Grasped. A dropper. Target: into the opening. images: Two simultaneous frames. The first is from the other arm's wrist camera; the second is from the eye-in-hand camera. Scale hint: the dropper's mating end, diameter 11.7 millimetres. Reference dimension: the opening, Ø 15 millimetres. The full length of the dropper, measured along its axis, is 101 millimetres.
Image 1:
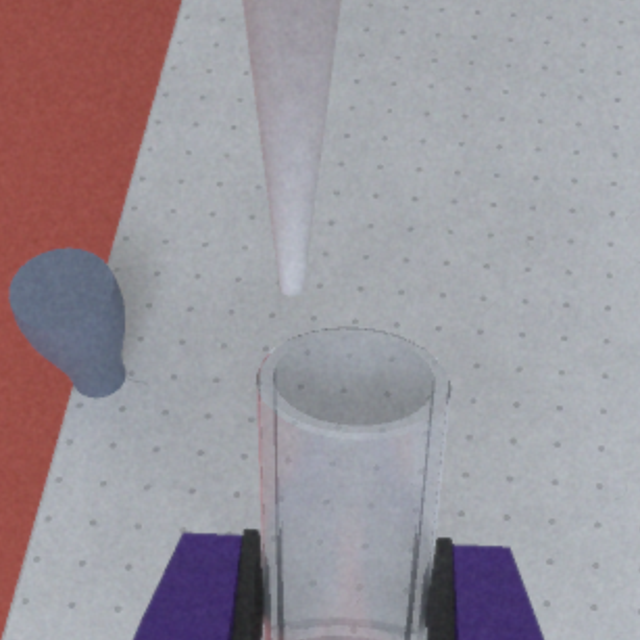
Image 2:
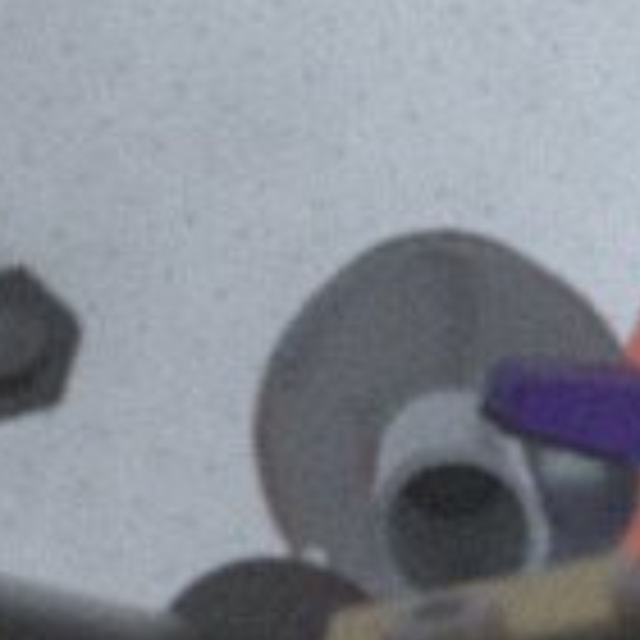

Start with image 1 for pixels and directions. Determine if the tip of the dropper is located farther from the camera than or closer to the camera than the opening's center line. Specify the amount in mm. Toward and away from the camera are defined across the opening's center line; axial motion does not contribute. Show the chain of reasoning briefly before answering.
Image 1: tip at (291, 289), opening at (354, 377)
Image 2: tip at (313, 559), opening at (457, 534)
Let g be the gap along the axis, d the offset away from image 1's camera, and s the offset to the right in image 1
s ≈ -6.2 mm
In image 1 it looks 8.3 mm out along the axis: 0.83 g + 0.56 d + 0.02 s = 8.3
In image 2 it looks -15.0 mm across the axis (right is positive): -0.95 d + 0.32 s = -15.0
Solving: g = 0.9 mm, d = 13.7 mm
Final answer: 13.7 mm farther
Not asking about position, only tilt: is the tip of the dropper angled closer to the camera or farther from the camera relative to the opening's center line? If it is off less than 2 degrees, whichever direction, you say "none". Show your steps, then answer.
Tip at (291, 289)
20 mm back along its center line: (291, 87)
If it were straight, that would be at (290, 86)
The difference has a component of 0.4 px closer to the camera
At about 4.46 px/mm, that's 0.4 / 4.46 = 0.1 mm
Its rear end leans asin(0.1 / 20) = 0° that way
Final answer: none
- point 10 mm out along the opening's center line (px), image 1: (358, 280)
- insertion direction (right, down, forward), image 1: [-0.09, 0.71, 0.70]
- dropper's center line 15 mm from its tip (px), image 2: (302, 595)
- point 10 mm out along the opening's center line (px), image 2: (459, 556)
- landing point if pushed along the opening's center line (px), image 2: (313, 557)
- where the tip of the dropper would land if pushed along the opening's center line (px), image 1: (291, 297)
